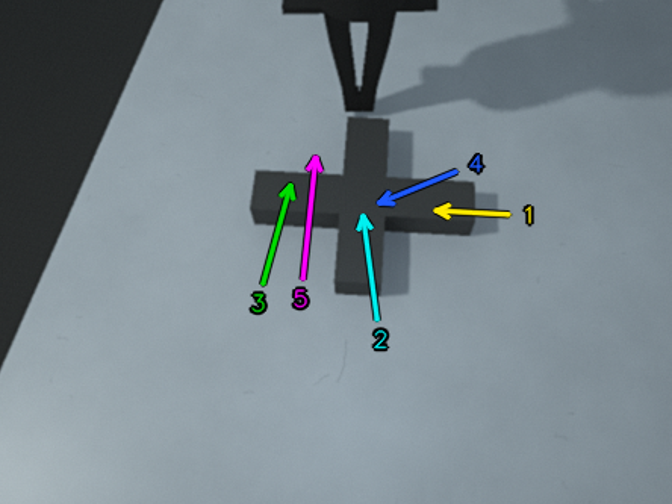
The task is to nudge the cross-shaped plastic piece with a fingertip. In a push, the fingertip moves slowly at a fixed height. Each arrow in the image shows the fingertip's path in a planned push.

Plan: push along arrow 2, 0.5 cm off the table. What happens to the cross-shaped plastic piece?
It slides along with almost no turn.
